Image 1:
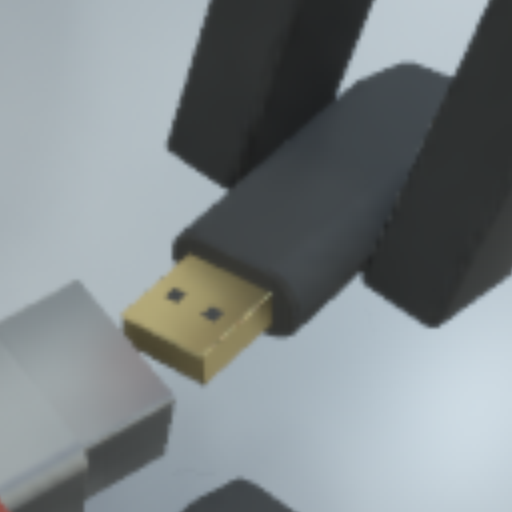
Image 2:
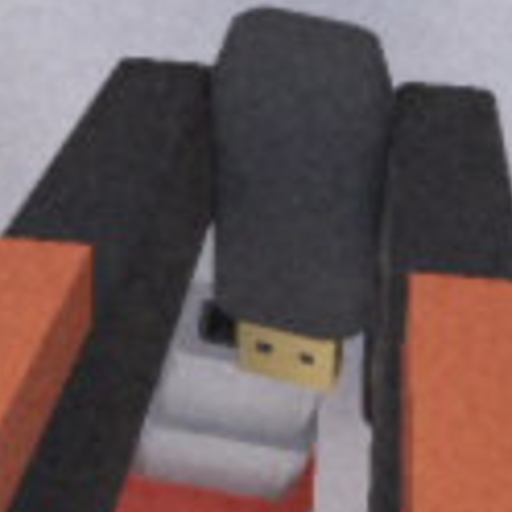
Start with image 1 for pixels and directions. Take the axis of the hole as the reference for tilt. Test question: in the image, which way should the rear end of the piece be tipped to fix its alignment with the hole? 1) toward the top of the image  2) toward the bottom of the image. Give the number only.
2

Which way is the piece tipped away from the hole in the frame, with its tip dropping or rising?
dropping

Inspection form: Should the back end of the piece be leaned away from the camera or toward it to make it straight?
The back end should be leaned 7° toward the camera.

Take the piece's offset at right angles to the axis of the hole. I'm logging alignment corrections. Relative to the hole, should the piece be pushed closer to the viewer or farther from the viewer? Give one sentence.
It should be pushed farther from the viewer.

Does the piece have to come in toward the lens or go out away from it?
out
